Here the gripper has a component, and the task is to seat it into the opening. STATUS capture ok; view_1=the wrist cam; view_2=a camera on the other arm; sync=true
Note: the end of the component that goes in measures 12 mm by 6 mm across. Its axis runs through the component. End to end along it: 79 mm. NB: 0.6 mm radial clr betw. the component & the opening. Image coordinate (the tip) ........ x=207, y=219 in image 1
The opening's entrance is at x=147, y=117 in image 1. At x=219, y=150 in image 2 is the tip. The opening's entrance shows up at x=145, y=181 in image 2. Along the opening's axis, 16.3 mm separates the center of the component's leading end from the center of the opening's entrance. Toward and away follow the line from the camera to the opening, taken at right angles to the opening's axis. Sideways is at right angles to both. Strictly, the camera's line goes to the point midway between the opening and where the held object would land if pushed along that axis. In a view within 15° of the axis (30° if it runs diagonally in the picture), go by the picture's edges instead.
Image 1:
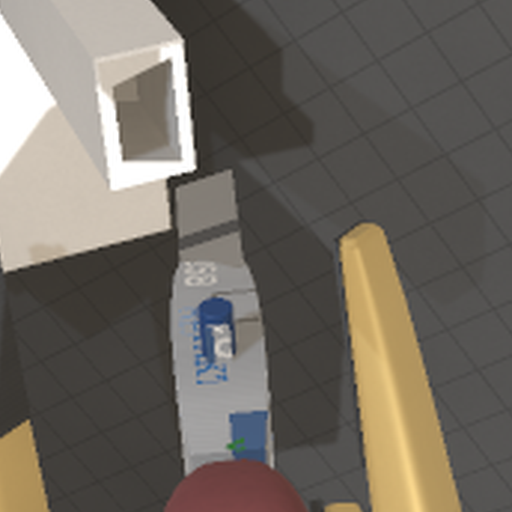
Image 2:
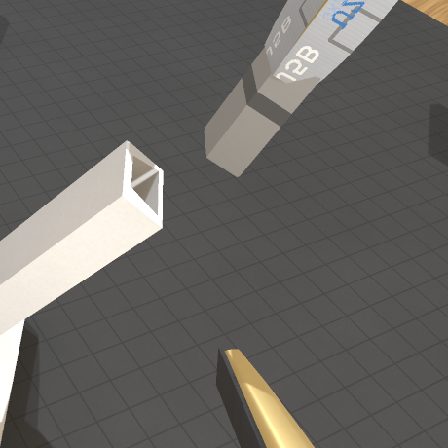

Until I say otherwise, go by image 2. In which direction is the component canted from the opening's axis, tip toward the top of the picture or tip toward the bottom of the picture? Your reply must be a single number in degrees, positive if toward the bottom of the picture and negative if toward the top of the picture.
16
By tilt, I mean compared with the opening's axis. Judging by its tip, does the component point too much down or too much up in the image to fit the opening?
down
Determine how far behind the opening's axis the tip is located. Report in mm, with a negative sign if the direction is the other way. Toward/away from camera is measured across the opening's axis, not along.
-3.6
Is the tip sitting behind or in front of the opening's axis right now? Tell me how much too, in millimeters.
3.6 mm in front
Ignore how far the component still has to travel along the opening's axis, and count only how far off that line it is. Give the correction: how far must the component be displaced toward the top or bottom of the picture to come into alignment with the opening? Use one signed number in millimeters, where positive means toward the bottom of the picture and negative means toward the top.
-3.2 mm
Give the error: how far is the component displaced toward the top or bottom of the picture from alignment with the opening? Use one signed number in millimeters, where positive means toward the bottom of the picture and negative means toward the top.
+3.2 mm
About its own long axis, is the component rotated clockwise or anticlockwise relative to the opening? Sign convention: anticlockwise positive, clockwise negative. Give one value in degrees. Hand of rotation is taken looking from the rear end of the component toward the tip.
-1
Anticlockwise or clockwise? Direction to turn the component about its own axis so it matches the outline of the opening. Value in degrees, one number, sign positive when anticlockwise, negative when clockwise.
1
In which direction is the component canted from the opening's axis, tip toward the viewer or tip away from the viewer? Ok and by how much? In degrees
6° away
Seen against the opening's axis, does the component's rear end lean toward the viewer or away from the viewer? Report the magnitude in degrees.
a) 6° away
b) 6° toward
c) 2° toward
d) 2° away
b
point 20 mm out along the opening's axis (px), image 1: x=206, y=199
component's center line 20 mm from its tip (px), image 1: x=216, y=320
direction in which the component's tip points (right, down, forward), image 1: [-0.05, -0.51, 0.86]
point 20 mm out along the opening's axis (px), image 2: x=232, y=118
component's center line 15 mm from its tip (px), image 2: x=275, y=79
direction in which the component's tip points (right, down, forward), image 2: [-0.42, 0.63, 0.65]
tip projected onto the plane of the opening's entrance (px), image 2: x=148, y=201
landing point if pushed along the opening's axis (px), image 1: x=159, y=152
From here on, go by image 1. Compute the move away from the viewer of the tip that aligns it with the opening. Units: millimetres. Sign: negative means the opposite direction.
-4.7
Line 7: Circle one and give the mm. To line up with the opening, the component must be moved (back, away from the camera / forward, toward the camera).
Forward, toward the camera, 4.7 mm
